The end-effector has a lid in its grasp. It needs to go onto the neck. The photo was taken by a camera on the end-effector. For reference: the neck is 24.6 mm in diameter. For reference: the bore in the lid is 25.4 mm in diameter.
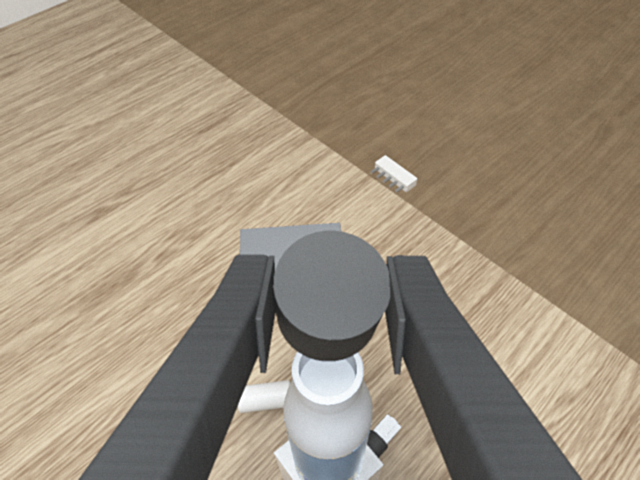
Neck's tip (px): (327, 368)
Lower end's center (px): (327, 310)
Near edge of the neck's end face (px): (327, 402)
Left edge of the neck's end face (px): (293, 368)
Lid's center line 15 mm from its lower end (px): (330, 291)
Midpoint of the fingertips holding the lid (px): (330, 280)
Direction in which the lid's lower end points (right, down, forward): [-0.04, 0.46, 0.89]
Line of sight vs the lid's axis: 20 degrees
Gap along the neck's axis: 36.9 mm
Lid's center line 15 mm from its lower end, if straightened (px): (327, 283)
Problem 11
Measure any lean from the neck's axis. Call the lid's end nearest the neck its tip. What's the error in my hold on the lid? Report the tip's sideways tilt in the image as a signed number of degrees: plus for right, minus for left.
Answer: -4°
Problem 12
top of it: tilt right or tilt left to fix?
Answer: left
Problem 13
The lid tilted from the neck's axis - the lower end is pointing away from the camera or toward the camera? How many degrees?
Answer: Away, 9 degrees
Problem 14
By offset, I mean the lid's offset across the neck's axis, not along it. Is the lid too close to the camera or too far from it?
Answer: Too far
